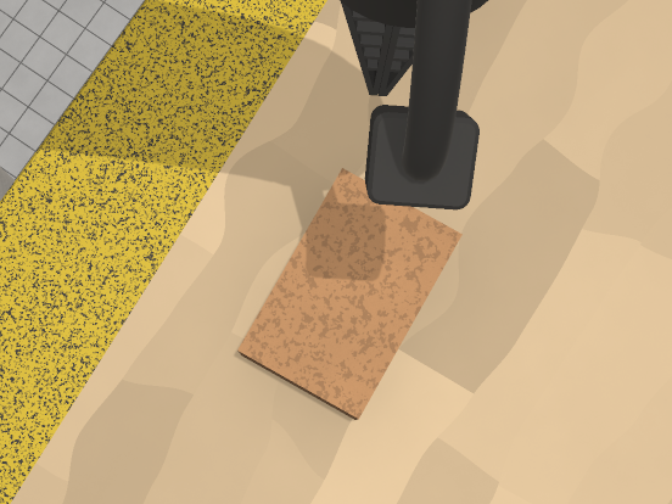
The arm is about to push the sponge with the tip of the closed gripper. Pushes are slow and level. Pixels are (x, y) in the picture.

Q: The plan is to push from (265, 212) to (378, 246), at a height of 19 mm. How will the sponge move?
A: It slides, and turns clockwise by about 30° (seen from above).
